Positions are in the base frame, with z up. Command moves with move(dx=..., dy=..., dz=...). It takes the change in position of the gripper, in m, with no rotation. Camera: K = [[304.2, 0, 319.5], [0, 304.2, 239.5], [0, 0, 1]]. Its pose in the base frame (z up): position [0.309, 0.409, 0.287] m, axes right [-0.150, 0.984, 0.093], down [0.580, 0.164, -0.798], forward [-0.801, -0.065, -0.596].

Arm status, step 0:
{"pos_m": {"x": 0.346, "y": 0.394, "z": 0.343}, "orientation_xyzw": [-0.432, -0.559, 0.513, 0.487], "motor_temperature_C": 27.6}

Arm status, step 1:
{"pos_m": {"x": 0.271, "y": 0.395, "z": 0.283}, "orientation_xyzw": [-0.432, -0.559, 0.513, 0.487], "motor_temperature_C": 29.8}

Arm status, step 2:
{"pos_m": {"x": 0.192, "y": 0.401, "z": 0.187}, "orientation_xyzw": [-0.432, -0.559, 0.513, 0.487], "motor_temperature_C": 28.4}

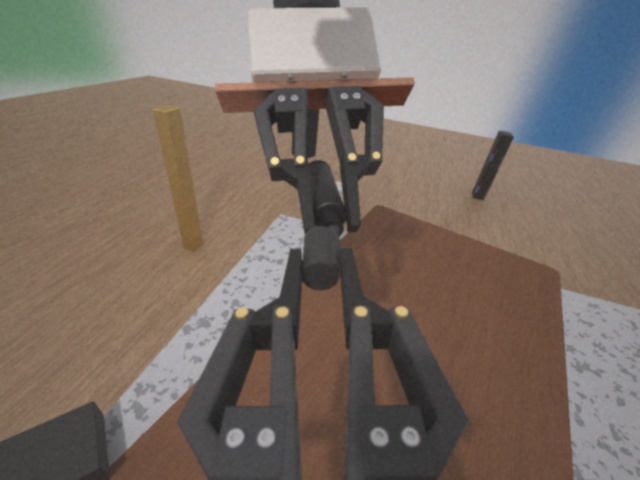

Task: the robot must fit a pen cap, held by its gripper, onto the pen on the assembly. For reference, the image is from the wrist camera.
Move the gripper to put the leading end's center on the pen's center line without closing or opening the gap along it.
move(dx=-0.002, dy=0.009, dz=-0.001)
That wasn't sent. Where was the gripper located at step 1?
{"x": 0.271, "y": 0.395, "z": 0.283}
